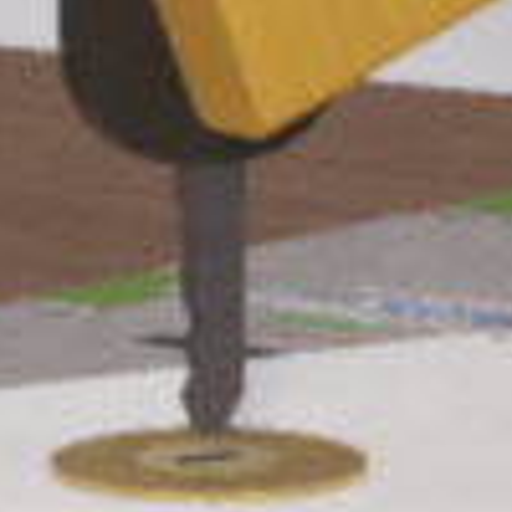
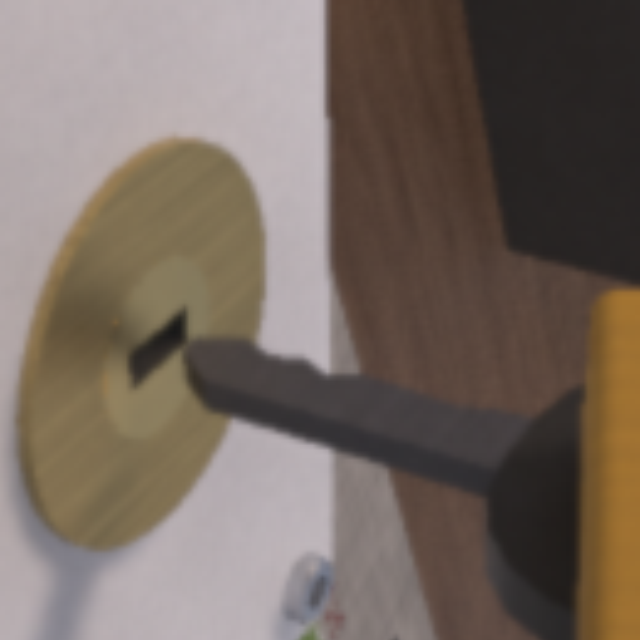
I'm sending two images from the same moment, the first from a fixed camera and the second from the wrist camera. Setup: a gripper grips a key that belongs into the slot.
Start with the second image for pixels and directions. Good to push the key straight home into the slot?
Yes. It's lined up and straight, so guide it straight in.

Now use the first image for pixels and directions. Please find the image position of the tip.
(207, 429)

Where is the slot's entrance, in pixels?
(207, 458)

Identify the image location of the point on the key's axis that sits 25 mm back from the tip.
(208, 143)

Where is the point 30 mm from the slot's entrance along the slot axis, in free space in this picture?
(207, 114)

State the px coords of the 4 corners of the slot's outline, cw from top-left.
(164, 459), (232, 450), (250, 456), (182, 465)

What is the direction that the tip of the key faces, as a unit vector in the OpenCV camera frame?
[0.02, 0.97, 0.22]

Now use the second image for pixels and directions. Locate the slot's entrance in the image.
(158, 348)

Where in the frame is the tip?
(191, 358)

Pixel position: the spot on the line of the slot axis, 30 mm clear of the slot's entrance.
(579, 477)

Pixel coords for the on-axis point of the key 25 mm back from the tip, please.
(542, 465)

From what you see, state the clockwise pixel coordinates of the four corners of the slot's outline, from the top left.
(127, 355), (185, 304), (187, 341), (130, 392)

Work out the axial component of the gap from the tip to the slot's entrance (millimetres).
2.5 mm

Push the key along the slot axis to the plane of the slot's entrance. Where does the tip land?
(158, 347)

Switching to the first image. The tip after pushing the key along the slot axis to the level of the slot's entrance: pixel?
(207, 458)

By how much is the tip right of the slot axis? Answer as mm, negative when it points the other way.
0.0
